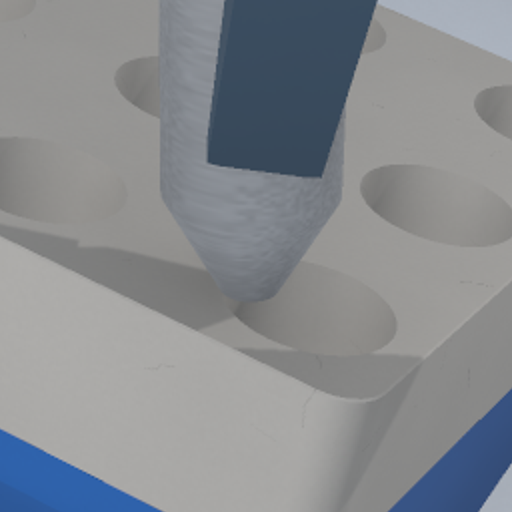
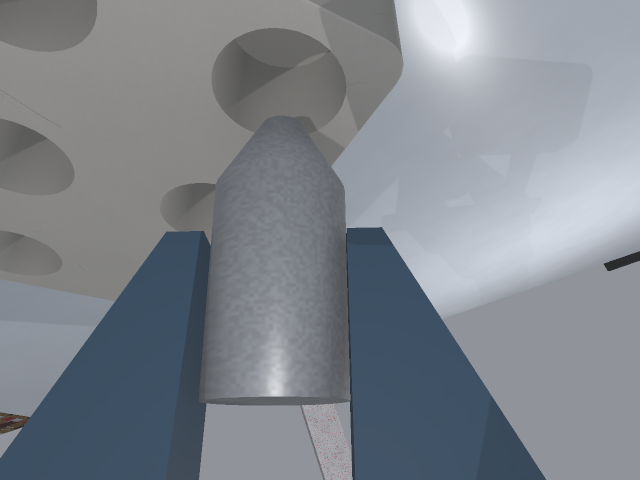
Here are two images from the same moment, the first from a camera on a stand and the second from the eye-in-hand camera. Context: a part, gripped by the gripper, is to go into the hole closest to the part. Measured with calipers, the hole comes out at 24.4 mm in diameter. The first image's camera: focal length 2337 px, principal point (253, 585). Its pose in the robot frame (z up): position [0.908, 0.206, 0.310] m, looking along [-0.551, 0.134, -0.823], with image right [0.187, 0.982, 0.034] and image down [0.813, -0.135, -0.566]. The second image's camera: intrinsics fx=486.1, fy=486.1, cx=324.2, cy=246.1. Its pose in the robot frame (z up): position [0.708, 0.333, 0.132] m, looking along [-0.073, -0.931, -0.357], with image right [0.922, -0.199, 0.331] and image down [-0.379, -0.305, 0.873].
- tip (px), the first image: (249, 287)
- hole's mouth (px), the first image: (309, 306)
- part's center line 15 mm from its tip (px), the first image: (251, 185)
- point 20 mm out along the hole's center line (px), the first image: (345, 174)
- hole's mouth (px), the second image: (279, 89)
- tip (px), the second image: (282, 127)
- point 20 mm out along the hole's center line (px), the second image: (273, 172)
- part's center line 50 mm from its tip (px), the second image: (275, 394)
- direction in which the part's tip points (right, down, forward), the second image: [-0.01, -0.93, 0.36]
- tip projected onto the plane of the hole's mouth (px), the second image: (282, 124)
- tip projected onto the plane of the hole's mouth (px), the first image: (248, 293)
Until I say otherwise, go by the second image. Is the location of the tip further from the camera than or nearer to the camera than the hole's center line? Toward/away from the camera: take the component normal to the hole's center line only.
further
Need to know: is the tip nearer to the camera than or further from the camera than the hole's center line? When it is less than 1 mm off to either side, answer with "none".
further
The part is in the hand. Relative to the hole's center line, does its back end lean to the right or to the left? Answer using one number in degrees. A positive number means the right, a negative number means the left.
2
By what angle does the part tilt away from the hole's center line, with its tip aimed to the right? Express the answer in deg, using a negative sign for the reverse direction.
-2
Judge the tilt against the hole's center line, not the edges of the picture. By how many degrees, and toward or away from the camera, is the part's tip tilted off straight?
12 degrees, toward the camera.
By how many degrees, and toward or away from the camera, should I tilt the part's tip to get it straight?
12 degrees, away from the camera.
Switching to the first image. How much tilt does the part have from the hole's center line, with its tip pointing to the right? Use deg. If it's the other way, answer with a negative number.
12
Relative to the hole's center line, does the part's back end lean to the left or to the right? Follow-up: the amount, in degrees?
left, 12°
